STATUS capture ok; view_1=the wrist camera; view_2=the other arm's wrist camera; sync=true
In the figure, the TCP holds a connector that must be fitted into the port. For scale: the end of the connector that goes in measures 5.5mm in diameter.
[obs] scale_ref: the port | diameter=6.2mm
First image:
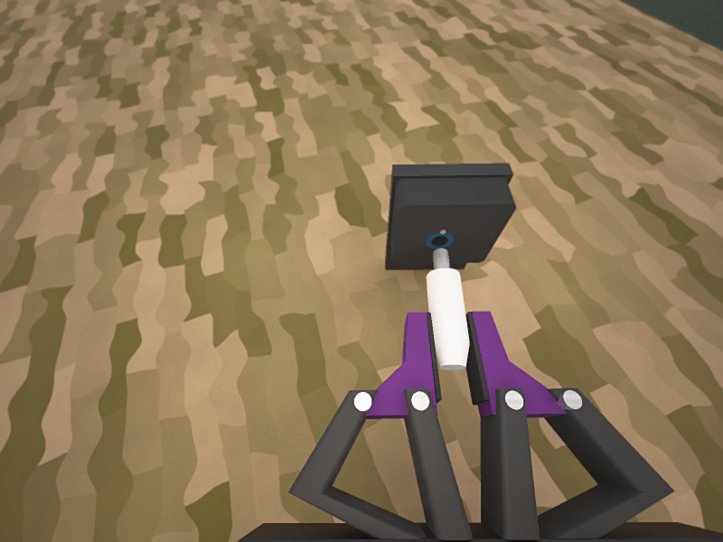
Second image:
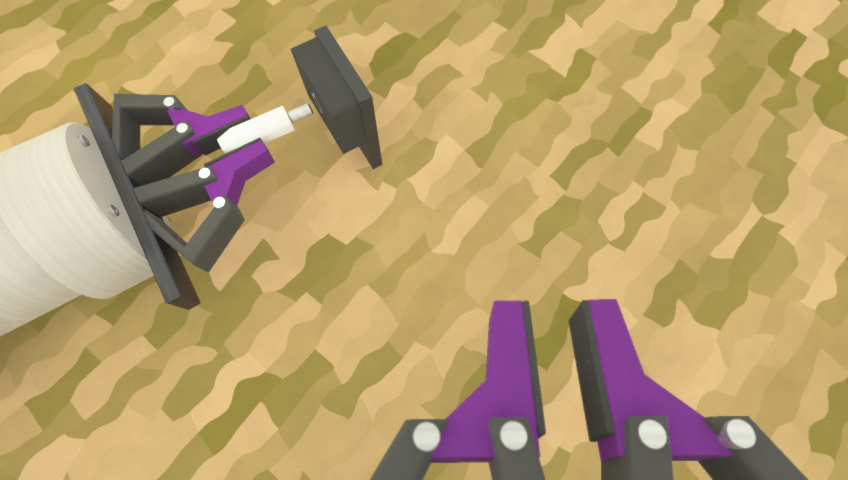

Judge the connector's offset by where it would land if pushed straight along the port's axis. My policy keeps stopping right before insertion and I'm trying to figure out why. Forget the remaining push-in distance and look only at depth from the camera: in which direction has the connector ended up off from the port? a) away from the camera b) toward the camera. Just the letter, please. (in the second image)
a
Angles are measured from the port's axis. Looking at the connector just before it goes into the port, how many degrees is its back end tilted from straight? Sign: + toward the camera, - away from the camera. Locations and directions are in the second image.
-2°
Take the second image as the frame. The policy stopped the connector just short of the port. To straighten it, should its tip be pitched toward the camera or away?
Its tip should be pitched away from the camera.
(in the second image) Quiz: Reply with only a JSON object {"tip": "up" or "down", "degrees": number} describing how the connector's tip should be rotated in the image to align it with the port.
{"tip": "up", "degrees": 2}
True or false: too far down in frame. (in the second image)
True
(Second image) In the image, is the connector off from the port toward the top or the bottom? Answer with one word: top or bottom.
bottom
